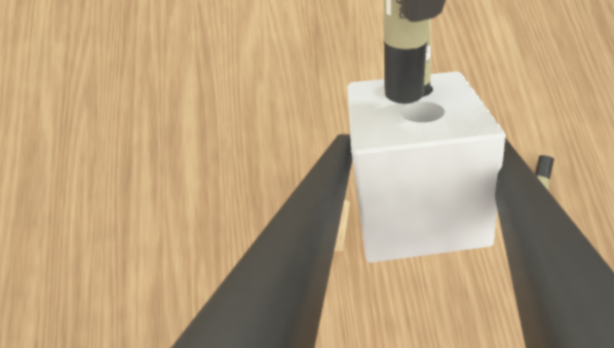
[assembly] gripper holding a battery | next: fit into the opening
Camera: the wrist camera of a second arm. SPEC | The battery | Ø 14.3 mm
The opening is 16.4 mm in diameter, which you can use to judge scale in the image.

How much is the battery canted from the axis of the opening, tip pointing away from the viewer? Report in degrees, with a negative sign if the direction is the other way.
8
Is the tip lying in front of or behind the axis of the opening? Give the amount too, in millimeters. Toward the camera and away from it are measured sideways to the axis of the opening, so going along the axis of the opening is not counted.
Behind, 0.2 mm
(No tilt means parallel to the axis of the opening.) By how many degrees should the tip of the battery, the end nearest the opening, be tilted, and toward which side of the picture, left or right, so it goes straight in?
4° to the right
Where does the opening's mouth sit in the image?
(422, 111)
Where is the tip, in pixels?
(403, 93)
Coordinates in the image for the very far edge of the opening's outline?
(421, 101)
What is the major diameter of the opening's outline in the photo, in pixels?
44 px
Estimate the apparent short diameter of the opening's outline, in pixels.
21 px
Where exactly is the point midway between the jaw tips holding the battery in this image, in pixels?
(404, 2)
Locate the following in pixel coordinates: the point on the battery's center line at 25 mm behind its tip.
(405, 28)
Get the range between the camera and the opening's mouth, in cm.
14.5 cm
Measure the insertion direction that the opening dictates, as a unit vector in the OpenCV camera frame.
[0.06, 0.86, 0.51]
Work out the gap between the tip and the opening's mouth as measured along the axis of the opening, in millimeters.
7.6 mm
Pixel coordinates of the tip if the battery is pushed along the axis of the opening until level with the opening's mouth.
(404, 112)
